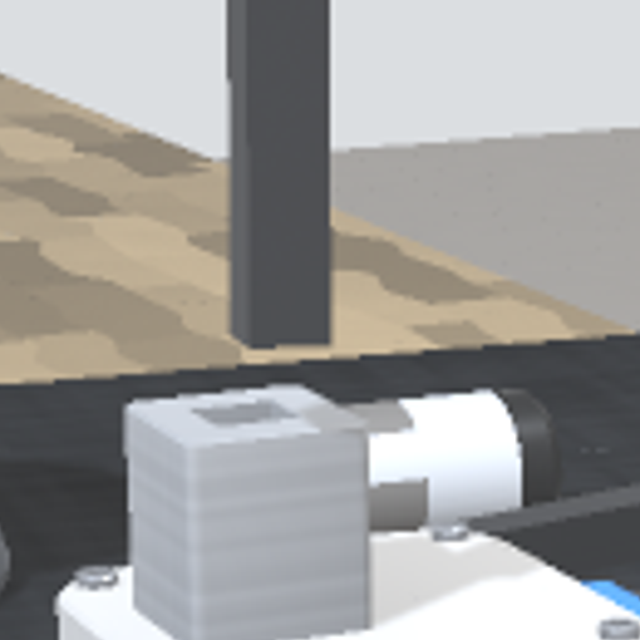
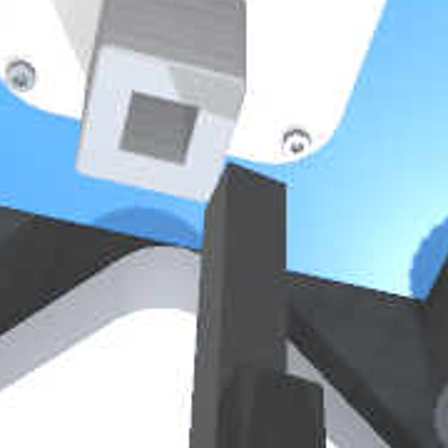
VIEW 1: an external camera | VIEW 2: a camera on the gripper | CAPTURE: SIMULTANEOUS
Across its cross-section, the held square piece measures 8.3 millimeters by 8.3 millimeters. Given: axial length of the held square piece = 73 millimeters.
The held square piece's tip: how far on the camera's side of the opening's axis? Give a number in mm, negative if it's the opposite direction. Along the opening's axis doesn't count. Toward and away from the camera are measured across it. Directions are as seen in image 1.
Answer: 11.6
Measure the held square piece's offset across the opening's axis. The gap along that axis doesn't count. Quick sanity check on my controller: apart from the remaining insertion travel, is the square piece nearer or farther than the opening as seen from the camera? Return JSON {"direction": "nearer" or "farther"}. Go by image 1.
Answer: {"direction": "nearer"}
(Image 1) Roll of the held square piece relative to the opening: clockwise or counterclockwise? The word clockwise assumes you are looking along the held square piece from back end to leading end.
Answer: clockwise
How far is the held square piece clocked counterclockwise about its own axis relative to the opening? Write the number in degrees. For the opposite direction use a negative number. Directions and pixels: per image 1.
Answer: -7.6
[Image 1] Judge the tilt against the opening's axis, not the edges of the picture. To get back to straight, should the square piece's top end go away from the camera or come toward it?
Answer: Toward
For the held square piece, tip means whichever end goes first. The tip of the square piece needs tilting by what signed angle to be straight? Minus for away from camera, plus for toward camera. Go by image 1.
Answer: -2.5°
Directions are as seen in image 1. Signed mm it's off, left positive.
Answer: -3.8 mm
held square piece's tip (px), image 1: x=280, y=340
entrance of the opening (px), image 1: x=245, y=412
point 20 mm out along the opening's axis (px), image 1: x=238, y=220
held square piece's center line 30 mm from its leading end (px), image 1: x=278, y=35
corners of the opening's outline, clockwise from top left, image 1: x=188, y=407, x=270, y=398, x=302, y=416, x=218, y=426
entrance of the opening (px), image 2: x=158, y=129
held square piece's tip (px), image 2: x=244, y=197
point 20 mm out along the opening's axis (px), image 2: x=152, y=220
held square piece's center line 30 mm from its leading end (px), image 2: x=240, y=341
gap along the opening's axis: 9.9 mm
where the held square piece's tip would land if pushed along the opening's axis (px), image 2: x=244, y=154
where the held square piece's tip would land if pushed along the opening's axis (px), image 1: x=283, y=438
